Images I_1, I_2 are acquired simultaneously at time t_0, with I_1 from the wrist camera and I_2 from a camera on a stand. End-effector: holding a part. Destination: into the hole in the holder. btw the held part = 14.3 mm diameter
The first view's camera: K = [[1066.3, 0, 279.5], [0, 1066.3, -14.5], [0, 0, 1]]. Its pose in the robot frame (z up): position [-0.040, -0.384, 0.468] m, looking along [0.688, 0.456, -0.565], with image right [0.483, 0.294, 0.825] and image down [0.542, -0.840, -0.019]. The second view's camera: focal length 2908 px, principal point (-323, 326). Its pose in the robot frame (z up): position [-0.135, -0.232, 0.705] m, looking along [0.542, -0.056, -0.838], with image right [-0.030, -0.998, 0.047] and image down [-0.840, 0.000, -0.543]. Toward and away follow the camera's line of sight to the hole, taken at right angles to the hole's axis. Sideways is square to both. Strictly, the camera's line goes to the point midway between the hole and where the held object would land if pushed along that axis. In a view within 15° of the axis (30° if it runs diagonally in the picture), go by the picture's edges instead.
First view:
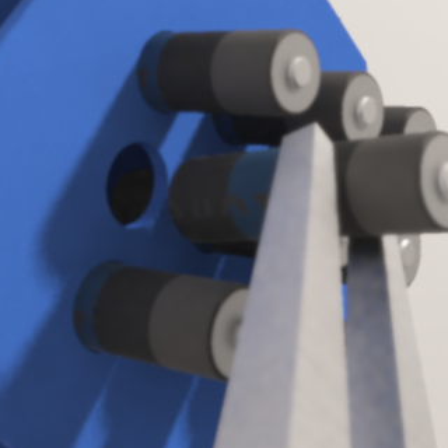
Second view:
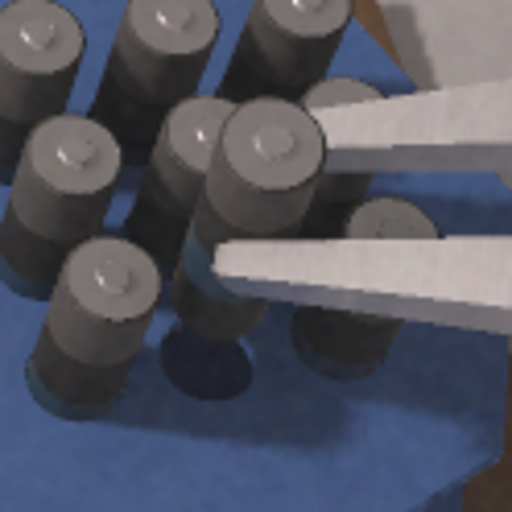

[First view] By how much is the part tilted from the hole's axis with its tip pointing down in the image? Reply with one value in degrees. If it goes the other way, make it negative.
7

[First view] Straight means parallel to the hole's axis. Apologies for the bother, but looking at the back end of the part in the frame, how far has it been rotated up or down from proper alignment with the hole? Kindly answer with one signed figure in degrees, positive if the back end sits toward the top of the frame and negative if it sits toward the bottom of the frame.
+7°

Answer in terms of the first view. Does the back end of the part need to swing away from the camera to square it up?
Yes

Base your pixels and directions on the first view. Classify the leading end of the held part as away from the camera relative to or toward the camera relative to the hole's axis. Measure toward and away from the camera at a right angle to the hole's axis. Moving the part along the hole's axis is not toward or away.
Away

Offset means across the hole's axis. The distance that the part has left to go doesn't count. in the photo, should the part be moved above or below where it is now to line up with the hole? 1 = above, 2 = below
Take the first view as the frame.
1
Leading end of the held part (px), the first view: (197, 199)
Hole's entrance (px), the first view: (137, 184)
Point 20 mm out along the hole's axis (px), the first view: (224, 193)
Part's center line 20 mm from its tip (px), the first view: (285, 193)
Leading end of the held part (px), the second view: (219, 296)
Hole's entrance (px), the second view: (208, 357)
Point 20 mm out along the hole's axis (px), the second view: (239, 291)
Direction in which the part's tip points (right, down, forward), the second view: [0.03, 0.39, 0.92]
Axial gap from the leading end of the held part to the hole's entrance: 10 mm
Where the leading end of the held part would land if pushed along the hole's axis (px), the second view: (203, 330)
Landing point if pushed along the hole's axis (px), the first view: (154, 195)

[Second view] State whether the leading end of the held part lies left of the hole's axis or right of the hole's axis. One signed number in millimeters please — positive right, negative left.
-2

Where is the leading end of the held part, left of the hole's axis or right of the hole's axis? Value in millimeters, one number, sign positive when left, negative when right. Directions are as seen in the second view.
2

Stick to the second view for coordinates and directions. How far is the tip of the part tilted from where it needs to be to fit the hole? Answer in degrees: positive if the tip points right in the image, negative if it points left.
+2°

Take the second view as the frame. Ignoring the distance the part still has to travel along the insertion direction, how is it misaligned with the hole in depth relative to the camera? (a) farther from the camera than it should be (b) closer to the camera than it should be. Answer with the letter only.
a

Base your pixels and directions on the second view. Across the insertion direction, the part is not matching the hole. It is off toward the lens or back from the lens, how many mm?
Back from the lens, 4 mm.
